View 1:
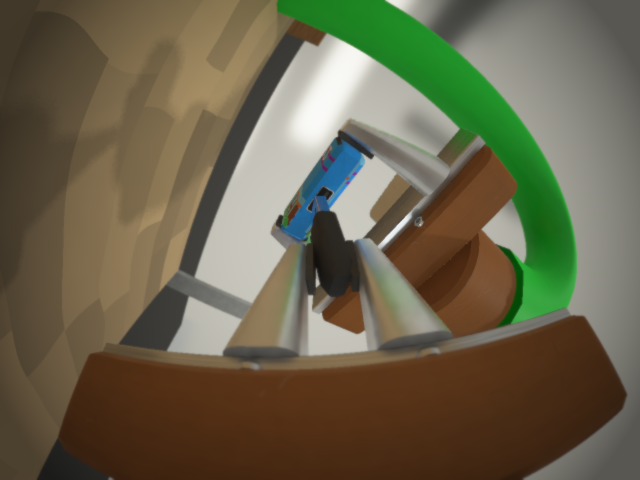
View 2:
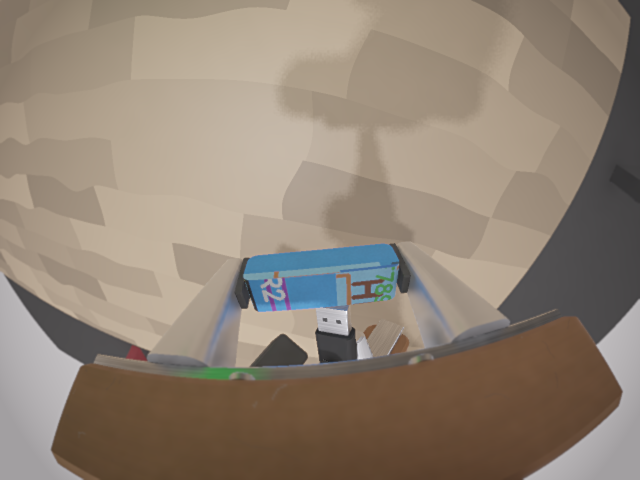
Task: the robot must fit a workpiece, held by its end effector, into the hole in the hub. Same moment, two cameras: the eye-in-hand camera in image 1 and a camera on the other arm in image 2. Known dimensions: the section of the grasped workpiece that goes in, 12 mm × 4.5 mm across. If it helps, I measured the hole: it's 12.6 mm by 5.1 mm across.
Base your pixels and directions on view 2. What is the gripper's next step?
Tilt the workpiece's rear end 11° away from the camera, pivoting on its tip. Roll it 24° clockwise, as seen from its rear end. Shift the workpiece 1.8 mm left. Then slide it straight in.

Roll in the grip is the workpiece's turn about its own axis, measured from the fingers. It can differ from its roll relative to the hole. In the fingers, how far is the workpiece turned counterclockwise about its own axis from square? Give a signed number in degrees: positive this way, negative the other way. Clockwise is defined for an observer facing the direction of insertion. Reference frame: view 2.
-15
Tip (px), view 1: (317, 207)
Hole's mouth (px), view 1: (319, 200)
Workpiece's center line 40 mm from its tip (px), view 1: (338, 284)
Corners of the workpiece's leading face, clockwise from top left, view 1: (314, 195), (325, 195), (320, 219), (310, 219)
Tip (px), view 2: (332, 304)
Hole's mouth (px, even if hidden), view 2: (327, 298)
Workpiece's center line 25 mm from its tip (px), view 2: (337, 353)
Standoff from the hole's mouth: 3.4 mm
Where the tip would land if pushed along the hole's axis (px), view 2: (332, 298)
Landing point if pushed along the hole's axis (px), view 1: (317, 203)

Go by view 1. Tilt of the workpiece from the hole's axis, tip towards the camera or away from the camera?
Towards

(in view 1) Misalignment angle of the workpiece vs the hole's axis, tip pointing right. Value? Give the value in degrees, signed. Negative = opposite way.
-8

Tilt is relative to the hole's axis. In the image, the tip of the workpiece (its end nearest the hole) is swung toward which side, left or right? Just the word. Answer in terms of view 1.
left
